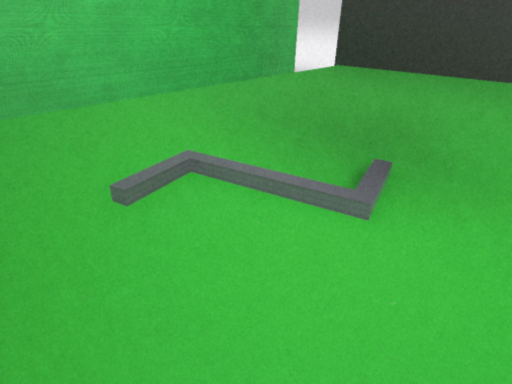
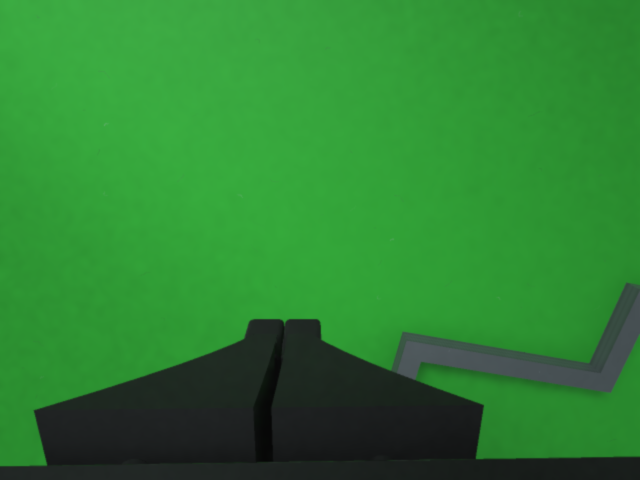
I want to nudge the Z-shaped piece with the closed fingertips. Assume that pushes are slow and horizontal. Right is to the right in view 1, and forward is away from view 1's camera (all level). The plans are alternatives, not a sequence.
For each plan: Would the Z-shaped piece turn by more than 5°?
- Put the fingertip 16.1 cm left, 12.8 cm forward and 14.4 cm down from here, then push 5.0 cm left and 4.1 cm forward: Yes
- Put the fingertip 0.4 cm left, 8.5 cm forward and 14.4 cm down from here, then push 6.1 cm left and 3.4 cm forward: No
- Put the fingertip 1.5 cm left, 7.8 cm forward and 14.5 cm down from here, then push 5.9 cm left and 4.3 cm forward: No
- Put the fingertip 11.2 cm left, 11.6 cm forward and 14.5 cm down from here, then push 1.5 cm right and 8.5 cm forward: Yes
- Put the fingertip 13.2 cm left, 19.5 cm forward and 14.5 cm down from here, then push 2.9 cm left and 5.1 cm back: Yes
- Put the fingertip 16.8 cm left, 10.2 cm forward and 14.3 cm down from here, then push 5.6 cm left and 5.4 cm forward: Yes
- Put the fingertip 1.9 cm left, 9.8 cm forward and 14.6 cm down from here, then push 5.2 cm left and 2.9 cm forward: No
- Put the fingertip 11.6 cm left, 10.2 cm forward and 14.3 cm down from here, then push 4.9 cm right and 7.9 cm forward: Yes
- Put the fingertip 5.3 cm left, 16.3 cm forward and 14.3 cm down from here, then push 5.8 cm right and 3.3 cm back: Yes
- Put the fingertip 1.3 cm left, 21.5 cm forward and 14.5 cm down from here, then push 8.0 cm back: Yes
